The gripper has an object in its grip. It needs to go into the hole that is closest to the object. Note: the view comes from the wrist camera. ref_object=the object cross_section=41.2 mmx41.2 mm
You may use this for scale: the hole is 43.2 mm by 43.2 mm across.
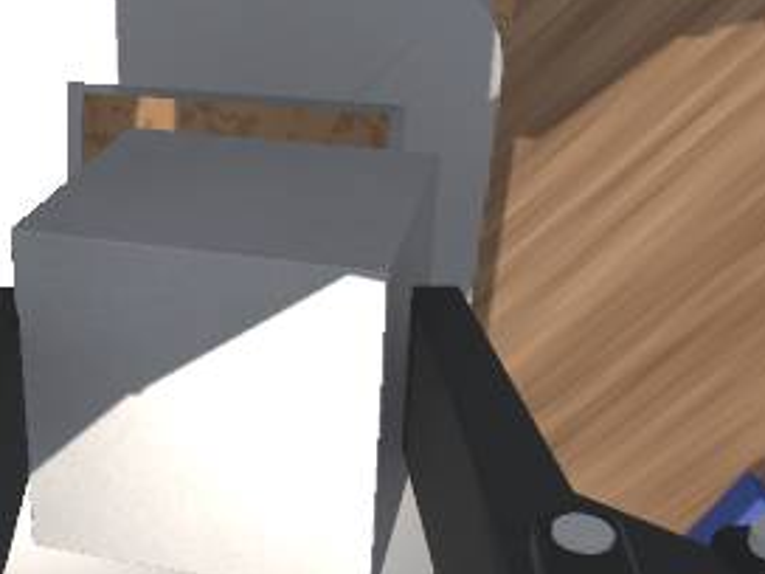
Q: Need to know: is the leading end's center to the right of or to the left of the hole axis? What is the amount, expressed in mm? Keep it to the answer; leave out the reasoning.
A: 8.0 mm right
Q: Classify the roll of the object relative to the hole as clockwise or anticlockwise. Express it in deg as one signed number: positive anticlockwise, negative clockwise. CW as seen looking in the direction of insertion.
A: 2.8
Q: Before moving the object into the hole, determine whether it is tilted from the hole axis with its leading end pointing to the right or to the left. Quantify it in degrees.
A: 10.5° right
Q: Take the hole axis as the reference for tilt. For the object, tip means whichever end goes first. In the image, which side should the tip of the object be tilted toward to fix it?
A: Left
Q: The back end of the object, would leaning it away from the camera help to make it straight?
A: No
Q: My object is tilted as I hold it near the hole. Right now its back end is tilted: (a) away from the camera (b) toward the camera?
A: a
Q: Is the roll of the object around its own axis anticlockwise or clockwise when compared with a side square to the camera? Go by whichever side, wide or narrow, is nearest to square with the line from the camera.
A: anticlockwise
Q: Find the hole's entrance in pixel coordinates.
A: (226, 251)
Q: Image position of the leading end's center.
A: (277, 283)
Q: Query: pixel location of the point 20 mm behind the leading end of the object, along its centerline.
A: (237, 349)
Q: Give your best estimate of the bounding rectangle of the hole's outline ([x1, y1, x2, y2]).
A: [78, 95, 390, 396]
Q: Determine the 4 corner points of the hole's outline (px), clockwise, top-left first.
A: (79, 95), (390, 118), (362, 396), (78, 370)
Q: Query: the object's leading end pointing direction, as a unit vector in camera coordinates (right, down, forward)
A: [0.29, -0.38, 0.88]
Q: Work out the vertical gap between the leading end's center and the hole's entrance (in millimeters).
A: 10.6
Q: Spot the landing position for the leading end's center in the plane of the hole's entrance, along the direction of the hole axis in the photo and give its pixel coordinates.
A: (281, 254)
